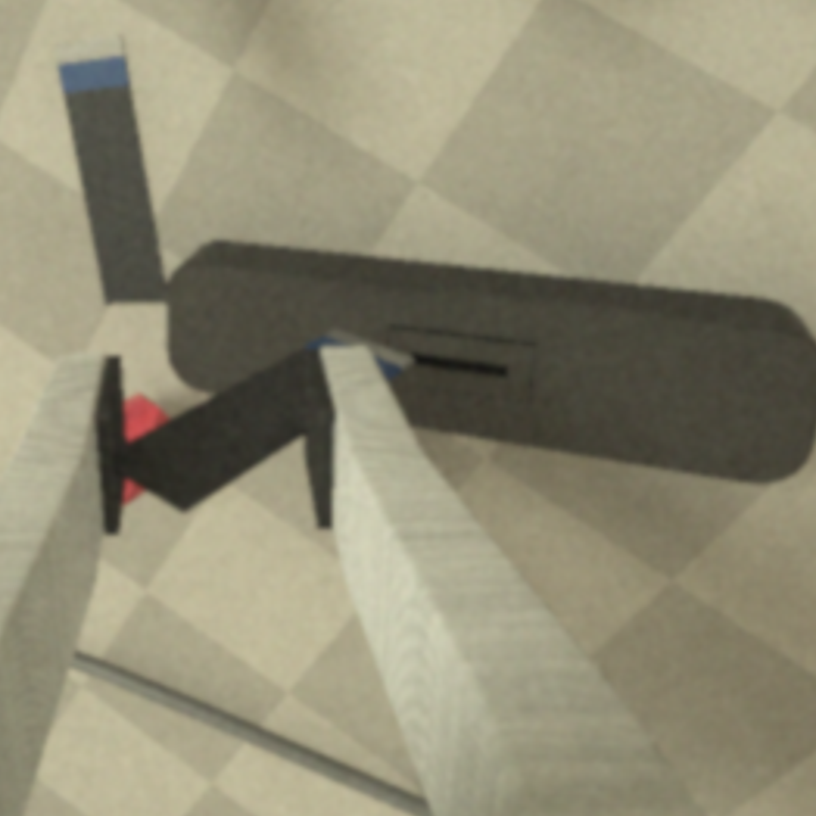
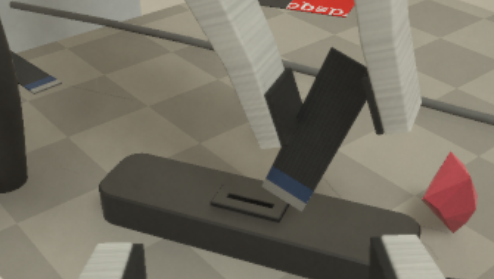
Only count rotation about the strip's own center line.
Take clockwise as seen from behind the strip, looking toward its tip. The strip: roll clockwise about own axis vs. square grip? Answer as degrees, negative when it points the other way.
6.9
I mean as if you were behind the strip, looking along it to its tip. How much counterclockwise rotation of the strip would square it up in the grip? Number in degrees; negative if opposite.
6.9
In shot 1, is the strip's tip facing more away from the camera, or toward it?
Away
